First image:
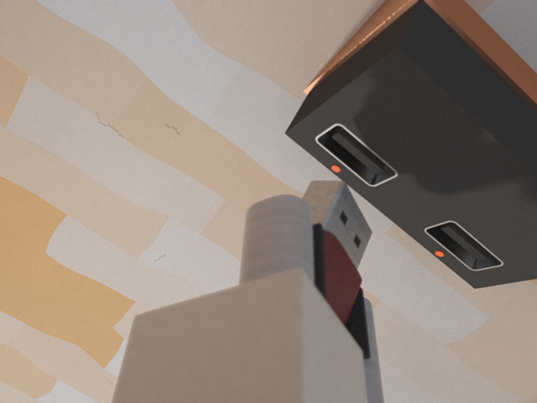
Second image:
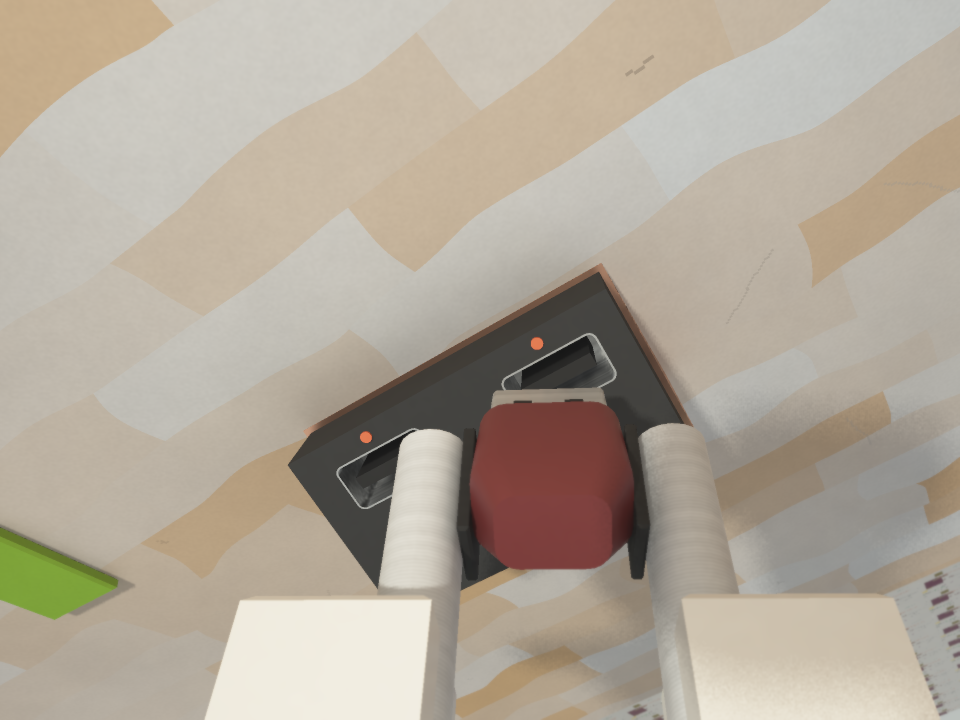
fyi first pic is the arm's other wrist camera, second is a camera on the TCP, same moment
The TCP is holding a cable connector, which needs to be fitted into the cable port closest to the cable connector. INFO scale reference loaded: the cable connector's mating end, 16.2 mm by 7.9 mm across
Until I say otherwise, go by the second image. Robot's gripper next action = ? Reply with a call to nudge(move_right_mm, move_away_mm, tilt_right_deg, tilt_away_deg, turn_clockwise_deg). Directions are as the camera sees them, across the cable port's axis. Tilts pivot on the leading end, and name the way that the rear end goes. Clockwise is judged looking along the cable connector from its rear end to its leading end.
nudge(1.8, -0.9, 0, 0, -28)
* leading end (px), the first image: (342, 207)
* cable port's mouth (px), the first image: (356, 156)
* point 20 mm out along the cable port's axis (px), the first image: (320, 231)
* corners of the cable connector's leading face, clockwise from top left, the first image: (309, 179), (345, 179), (374, 233), (340, 230)
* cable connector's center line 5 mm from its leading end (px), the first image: (333, 226)
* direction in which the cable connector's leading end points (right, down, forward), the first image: [0.42, -0.76, 0.50]
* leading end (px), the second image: (548, 413)
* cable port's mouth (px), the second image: (558, 379)
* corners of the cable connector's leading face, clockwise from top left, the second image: (492, 389), (603, 386), (604, 436), (495, 439)
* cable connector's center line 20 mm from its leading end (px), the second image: (550, 476)
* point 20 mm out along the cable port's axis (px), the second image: (562, 427)
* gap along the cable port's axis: 12 mm
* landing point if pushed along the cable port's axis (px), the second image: (547, 385)
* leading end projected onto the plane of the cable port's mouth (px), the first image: (363, 162)
